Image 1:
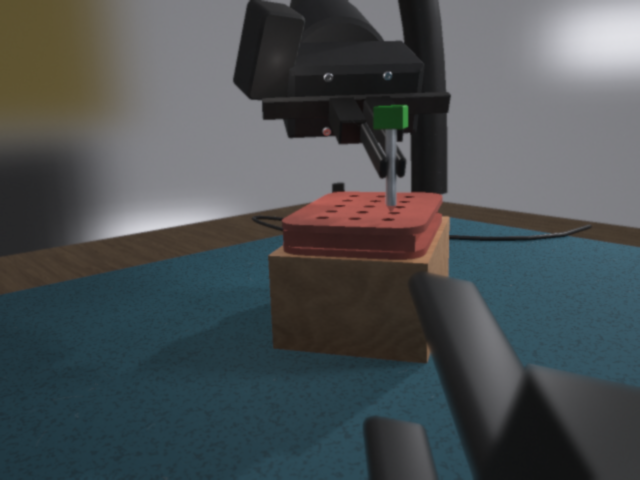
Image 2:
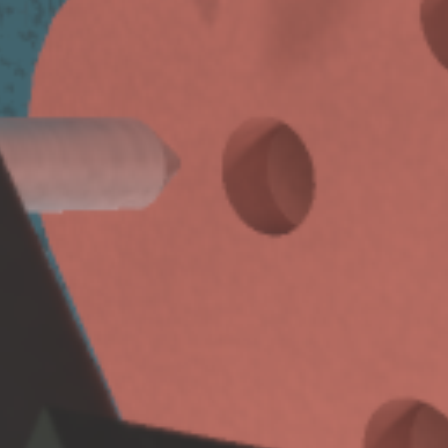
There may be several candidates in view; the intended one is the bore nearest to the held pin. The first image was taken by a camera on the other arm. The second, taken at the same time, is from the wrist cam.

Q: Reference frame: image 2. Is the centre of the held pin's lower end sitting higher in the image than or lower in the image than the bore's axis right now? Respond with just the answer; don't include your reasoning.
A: higher

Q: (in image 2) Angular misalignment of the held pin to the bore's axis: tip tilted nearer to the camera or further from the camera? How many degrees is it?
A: 0°

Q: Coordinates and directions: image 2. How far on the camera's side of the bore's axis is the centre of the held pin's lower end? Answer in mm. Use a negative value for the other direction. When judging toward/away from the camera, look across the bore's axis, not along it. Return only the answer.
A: -2.5

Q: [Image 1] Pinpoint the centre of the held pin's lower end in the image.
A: (391, 211)

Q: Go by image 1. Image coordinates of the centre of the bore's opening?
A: (388, 219)

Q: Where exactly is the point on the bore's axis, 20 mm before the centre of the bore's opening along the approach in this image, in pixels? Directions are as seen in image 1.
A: (387, 178)

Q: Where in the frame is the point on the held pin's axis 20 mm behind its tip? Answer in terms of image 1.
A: (391, 169)

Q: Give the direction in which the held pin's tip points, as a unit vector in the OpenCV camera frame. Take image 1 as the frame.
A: [0.03, 0.97, 0.23]

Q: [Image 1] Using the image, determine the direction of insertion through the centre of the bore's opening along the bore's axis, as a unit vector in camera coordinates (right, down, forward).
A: [0.03, 0.97, 0.23]

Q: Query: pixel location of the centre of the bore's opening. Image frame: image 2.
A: (267, 175)

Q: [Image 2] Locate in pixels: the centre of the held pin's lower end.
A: (173, 162)

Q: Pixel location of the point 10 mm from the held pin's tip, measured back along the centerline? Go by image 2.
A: (34, 164)

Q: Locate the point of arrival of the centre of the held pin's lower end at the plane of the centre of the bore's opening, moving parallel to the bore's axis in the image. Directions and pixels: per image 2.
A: (231, 161)

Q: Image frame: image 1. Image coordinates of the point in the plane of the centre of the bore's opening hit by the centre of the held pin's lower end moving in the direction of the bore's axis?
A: (391, 220)
